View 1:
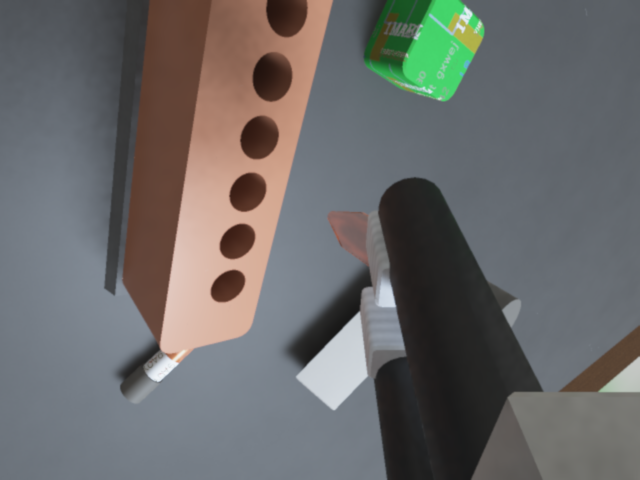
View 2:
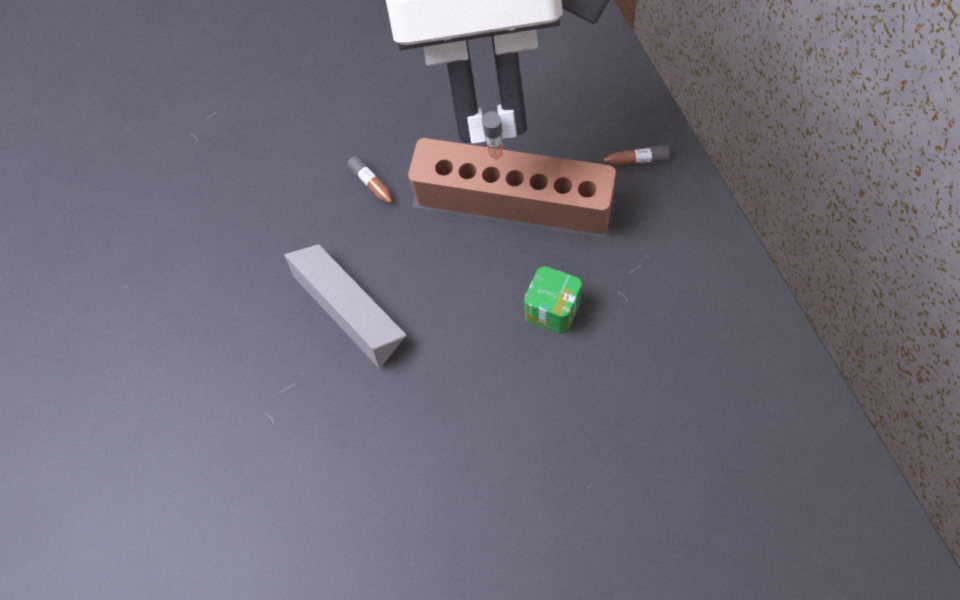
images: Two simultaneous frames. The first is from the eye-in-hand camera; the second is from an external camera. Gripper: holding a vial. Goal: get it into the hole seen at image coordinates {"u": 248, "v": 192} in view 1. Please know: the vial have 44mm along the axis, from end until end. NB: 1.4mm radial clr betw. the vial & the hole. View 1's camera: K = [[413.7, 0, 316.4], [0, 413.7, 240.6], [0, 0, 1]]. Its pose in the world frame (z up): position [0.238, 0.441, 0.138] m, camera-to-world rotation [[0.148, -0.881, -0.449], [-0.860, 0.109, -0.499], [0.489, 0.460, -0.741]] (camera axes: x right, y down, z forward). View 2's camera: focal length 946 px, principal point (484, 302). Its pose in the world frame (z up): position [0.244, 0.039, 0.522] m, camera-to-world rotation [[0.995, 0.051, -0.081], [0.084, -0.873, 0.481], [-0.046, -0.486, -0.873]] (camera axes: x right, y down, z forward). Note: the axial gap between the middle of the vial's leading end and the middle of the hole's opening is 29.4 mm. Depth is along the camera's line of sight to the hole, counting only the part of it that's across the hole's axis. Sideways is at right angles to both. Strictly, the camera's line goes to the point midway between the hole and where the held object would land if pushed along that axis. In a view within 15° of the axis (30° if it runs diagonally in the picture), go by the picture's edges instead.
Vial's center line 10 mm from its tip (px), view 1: (360, 234)
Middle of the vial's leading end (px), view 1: (331, 215)
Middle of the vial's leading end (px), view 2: (496, 158)
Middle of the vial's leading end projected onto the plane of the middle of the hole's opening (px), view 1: (263, 171)
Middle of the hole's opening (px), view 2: (491, 174)
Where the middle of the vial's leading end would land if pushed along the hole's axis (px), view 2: (499, 181)
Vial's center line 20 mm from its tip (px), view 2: (494, 141)
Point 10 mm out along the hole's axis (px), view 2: (489, 167)
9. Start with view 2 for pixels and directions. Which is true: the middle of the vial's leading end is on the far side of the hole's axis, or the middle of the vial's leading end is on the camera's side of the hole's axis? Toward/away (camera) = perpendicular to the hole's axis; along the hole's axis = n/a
Camera's side
